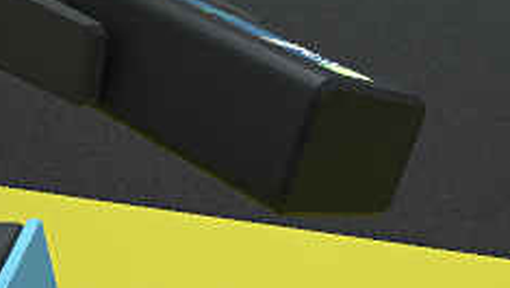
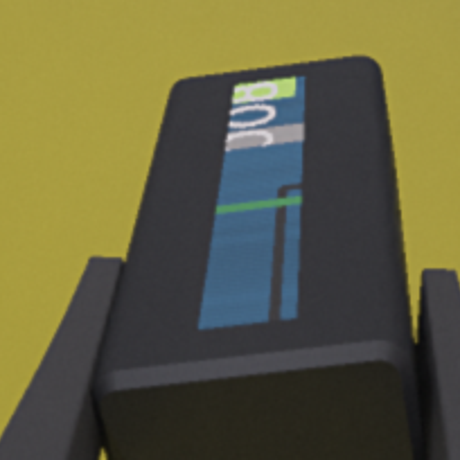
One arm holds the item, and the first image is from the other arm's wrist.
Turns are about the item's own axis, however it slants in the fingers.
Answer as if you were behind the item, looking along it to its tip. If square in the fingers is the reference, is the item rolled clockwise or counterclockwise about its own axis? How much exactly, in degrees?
11 degrees counterclockwise
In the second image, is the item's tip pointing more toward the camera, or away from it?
Away
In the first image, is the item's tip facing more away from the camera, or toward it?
Toward
